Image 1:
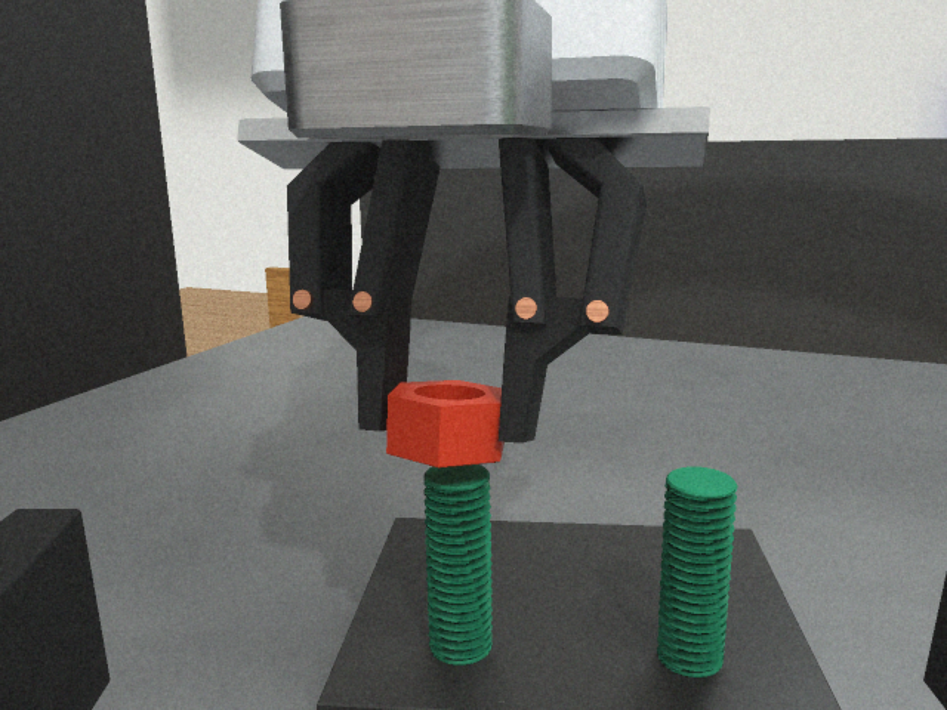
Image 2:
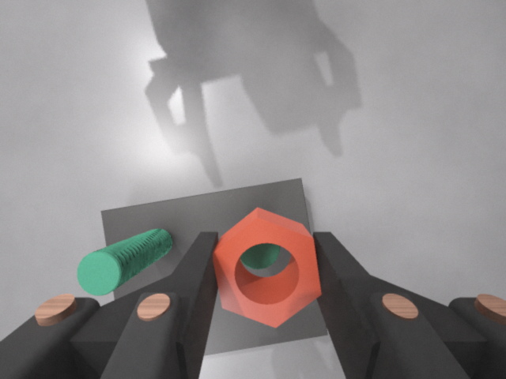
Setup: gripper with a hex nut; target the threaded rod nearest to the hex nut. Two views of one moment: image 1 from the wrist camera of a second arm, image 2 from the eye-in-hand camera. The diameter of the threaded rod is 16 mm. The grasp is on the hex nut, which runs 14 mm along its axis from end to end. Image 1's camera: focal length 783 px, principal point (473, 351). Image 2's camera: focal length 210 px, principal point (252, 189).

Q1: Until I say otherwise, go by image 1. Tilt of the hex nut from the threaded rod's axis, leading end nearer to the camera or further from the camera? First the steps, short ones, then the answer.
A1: If it were straight, the hex nut would be seen about 68° from end-on
It's seen about 74° from end-on
Its back end leans 74 - 68 = 6° further from the camera, so its leading end points nearer to the camera
=> Nearer

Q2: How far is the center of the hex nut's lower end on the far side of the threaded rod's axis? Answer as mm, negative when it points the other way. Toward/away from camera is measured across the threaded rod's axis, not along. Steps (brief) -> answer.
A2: Image 1: leading end at (447, 449), threaded rod at (456, 473)
Image 2: leading end at (265, 252), threaded rod at (257, 247)
Let g be the gap along the axis, d the offset away from image 1's camera, and s the offset to the right in image 1
s ≈ -2.0 mm
In image 1 it looks 5.5 mm out along the axis: 0.91 g + 0.41 d = 5.5
In image 2 it looks 1.7 mm out along the axis: 0.25 g + 0.95 d + 0.2 s = 1.7
Solving: g = 5.7 mm, d = 0.7 mm
=> +0.7

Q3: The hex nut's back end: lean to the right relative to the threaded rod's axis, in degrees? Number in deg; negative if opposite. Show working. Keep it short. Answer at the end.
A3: Leading end at (447, 449)
10 mm back along its center line: (449, 407)
If it were straight, that would be at (446, 408)
The difference has a component of 2.8 px to the right
At about 4.36 px/mm, that's 2.8 / 4.36 = 0.6 mm
Its back end leans asin(0.6 / 10) = 3° that way, so its leading end points to the left
=> +3

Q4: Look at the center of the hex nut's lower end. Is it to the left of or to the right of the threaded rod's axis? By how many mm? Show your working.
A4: Leading end at (447, 449), threaded rod at (456, 473)
Gap along the axis ≈ 5.7 mm
Pushed straight on, it lands at (448, 472)
Its miss has a component of 8.7 px to the left
Scale that way ≈ 4.28 px/mm
Offset = 8.7 / 4.28 = 2.0 mm
=> Left, 2.0 mm
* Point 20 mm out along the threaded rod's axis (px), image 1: (454, 391)
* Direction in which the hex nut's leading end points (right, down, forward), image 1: [-0.04, 0.99, 0.16]
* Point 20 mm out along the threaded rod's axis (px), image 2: (259, 268)
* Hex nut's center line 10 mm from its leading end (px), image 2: (266, 267)
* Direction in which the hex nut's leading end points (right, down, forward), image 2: [0.03, -0.10, 0.99]
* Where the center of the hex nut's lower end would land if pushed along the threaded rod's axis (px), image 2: (264, 247)
